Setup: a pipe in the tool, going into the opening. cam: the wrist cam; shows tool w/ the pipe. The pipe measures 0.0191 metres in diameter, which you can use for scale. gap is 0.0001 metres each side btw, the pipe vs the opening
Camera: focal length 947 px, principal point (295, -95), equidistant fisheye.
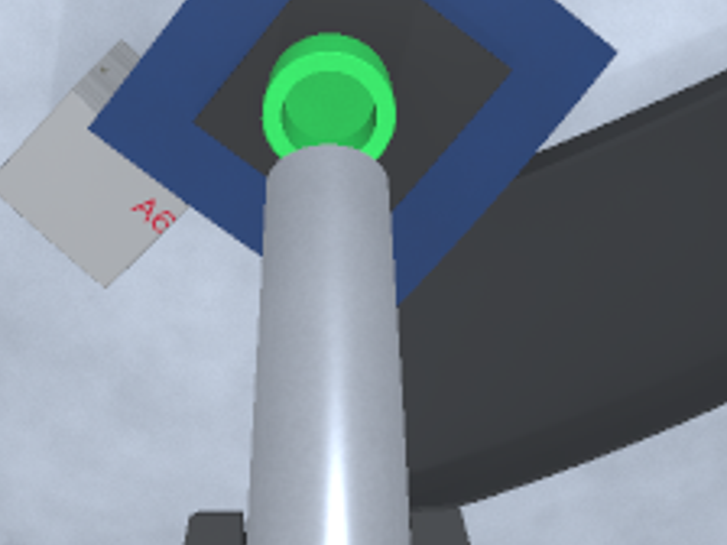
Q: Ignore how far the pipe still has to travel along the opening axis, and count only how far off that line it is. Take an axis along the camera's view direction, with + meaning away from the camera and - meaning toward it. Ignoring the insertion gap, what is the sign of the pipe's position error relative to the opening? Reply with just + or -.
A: -
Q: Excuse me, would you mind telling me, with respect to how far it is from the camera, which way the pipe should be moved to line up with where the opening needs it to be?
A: Farther from the camera
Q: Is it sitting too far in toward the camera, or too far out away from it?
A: Too far in toward the camera
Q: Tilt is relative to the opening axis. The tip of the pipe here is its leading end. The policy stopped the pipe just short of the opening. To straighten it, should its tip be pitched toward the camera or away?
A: Its tip should be pitched away from the camera.
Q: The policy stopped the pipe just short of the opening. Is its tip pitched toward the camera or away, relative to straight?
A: Its tip is pitched toward the camera.
